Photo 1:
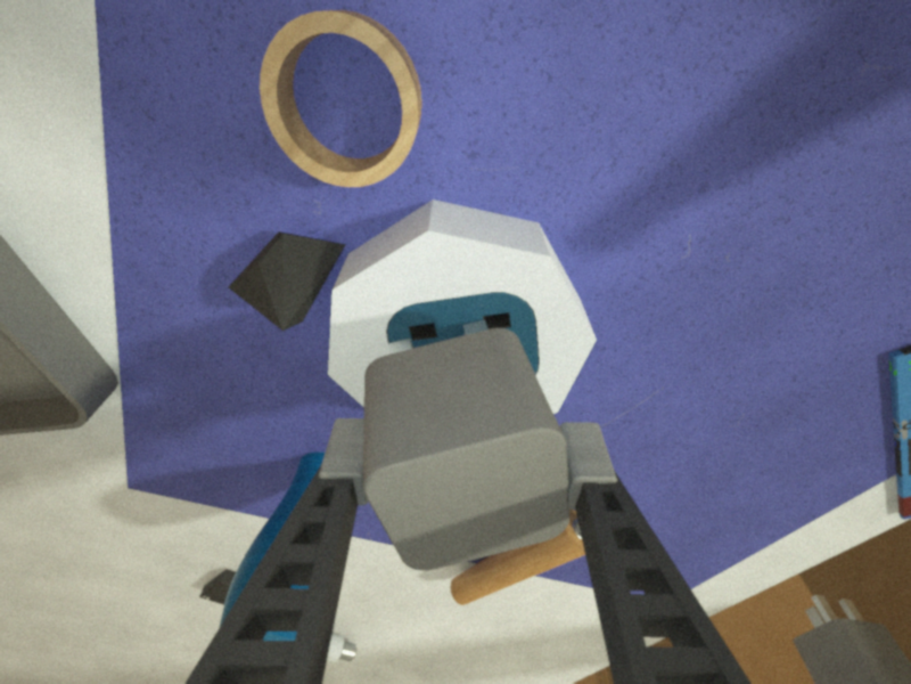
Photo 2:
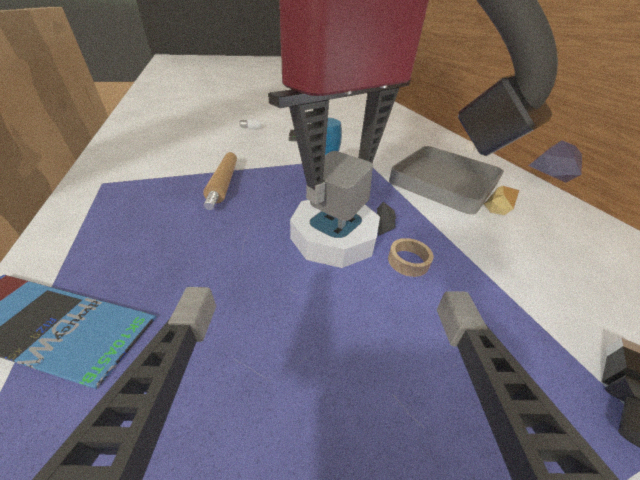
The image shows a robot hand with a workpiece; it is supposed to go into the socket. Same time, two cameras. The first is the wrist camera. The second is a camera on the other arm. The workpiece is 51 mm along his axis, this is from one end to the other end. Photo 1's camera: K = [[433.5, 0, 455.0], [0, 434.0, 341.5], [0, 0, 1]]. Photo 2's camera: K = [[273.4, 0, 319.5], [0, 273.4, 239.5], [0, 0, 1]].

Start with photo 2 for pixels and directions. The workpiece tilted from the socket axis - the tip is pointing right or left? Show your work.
Tip at x=339, y=215
50 mm back along its center line: x=339, y=168
If it were straight, that would be at x=346, y=164
The difference has a component of 5.9 px left
At about 1.26 px/mm, that's 5.9 / 1.26 = 4.7 mm
Its tail end leans asin(4.7 / 50) = 5° that way, so its tip points right
Answer: right

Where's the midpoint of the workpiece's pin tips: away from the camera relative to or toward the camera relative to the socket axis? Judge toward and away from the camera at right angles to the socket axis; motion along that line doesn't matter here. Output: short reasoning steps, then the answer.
Photo 2: tip at x=339, y=215, socket at x=336, y=220
Photo 1: tip at x=444, y=360, socket at x=464, y=351
Let g be the gap along the axis, d the offset away from photo 2's camera, and s the offset to the right in photo 2
s ≈ 2.8 mm
In photo 2 it looks 5.3 mm out along the axis: 0.81 g + 0.59 d = 5.3
In photo 1 it looks -6.2 mm across the axis (right is positive): -0.77 d - 0.63 s = -6.2
Solving: g = 2.3 mm, d = 5.8 mm
Answer: away

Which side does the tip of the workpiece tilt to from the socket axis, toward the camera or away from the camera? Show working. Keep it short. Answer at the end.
If it were straight, the workpiece would be seen about 55° from end-on
It's seen about 47° from end-on
Its tail end leans 55 - 47 = 8° toward the camera, so its tip points away from the camera
Answer: away
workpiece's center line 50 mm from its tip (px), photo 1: x=476, y=507
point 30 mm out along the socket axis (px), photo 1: x=465, y=427
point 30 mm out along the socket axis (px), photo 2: x=339, y=191
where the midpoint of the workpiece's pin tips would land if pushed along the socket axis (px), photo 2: x=339, y=217
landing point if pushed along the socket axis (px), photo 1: x=444, y=355

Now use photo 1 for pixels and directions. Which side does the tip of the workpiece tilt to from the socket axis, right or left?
left

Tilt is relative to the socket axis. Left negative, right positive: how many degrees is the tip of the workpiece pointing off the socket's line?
-10°

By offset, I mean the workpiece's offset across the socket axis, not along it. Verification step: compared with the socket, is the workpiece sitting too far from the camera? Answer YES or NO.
YES

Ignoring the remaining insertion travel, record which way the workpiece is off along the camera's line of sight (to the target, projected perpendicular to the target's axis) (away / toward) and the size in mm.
Away, 1.7 mm
